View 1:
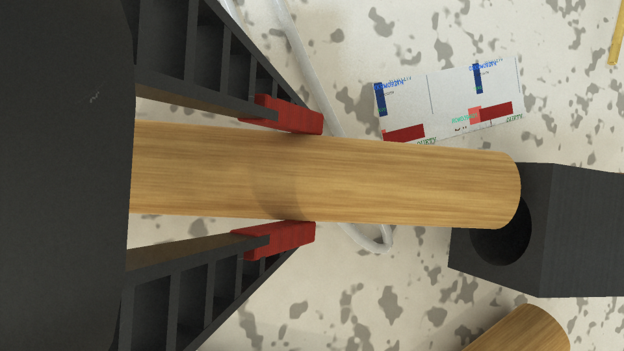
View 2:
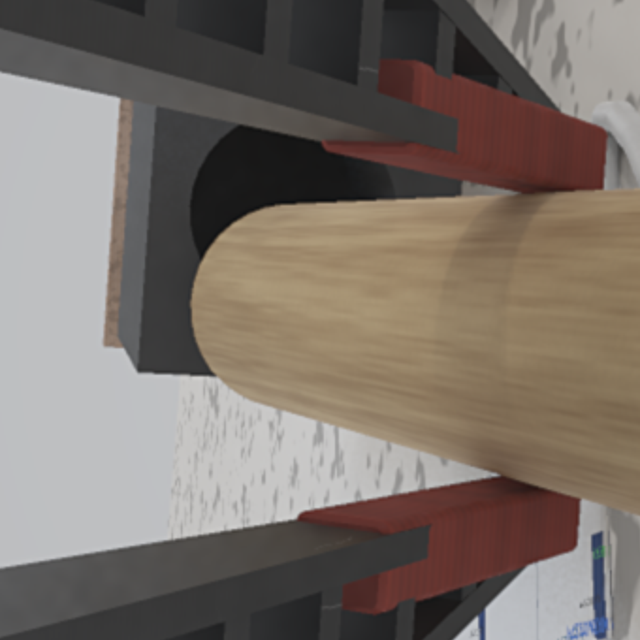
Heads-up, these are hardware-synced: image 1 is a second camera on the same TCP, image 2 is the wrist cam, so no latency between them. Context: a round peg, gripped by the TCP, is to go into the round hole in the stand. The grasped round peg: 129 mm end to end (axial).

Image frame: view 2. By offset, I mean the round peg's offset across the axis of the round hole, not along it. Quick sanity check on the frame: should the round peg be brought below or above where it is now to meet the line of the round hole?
Above

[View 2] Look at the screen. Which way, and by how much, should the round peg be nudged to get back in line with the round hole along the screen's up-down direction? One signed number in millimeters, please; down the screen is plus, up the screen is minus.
-12.9 mm

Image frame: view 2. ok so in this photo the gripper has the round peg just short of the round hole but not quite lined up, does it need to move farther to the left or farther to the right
farther to the right

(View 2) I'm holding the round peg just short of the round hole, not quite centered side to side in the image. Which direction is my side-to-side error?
Leftward.

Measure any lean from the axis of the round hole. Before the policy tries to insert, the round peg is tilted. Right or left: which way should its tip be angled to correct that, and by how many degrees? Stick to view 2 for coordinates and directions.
Right, 11 degrees
